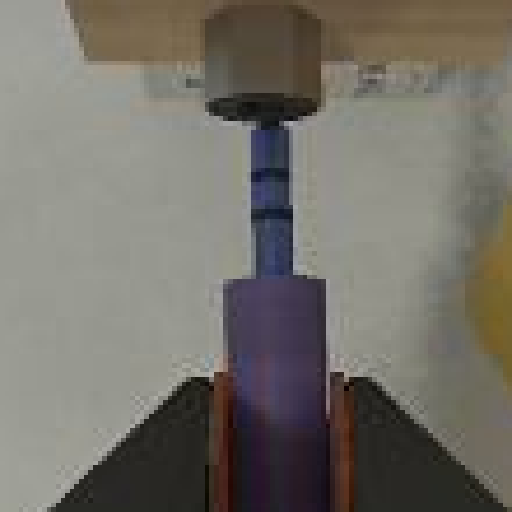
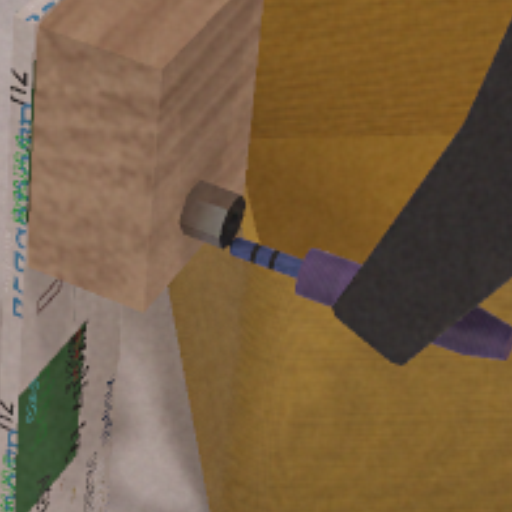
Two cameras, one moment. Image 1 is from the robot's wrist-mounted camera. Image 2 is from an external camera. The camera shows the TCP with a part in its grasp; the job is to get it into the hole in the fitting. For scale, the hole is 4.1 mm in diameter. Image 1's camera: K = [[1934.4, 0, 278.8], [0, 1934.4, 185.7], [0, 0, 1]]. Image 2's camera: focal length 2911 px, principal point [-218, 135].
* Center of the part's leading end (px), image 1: [269, 126]
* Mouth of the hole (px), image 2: [232, 222]
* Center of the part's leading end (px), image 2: [232, 245]
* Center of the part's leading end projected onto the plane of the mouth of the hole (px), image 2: [231, 244]
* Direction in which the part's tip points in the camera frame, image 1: [-0.03, -0.97, 0.22]
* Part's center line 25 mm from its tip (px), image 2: [365, 292]
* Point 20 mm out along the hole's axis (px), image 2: [337, 261]
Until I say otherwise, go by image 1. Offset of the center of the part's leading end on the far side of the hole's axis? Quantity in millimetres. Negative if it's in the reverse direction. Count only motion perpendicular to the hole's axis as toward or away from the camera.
5.5
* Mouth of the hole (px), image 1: [262, 108]
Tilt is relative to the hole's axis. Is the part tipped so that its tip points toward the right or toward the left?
Its tip points toward the left.
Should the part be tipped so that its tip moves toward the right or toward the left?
Its tip should move toward the right.
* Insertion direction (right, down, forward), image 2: [-0.83, -0.33, 0.45]
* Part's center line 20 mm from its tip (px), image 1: [275, 353]
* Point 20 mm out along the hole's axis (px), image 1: [262, 342]
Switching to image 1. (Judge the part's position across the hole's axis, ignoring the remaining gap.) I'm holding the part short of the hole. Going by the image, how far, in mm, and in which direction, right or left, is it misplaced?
0.6 mm, right
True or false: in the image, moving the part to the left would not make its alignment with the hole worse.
True
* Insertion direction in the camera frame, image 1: [0.00, -0.97, 0.22]
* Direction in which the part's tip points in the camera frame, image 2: [-0.85, -0.31, 0.43]
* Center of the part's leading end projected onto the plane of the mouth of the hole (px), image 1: [269, 124]
